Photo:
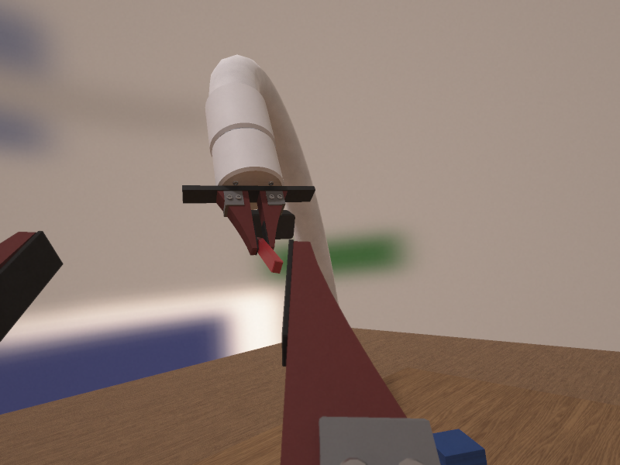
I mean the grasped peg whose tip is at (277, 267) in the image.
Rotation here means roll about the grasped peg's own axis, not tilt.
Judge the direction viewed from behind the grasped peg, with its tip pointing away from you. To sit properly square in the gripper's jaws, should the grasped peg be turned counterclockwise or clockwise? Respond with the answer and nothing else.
Clockwise
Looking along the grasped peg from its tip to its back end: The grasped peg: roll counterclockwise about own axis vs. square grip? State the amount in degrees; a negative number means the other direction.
-15
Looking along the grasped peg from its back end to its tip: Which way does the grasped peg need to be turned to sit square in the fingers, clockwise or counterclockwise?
Clockwise
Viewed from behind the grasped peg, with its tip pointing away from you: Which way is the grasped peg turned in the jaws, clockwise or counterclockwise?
Counterclockwise
